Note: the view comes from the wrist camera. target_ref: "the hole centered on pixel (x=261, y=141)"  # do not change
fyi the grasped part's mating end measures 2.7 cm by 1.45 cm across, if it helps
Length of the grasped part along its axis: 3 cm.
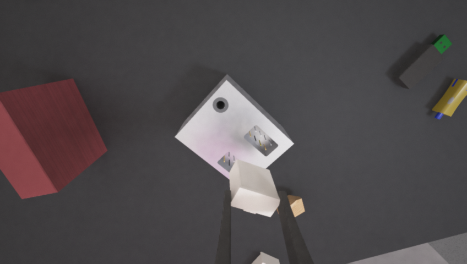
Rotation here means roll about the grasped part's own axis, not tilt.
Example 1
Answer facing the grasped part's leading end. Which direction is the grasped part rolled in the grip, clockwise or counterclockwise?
Counterclockwise
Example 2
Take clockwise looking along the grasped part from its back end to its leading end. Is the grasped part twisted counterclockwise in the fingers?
No
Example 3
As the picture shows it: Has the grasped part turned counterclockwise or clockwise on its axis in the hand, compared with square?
Clockwise
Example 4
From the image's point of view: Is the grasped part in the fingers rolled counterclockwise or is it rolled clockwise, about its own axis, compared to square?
Clockwise
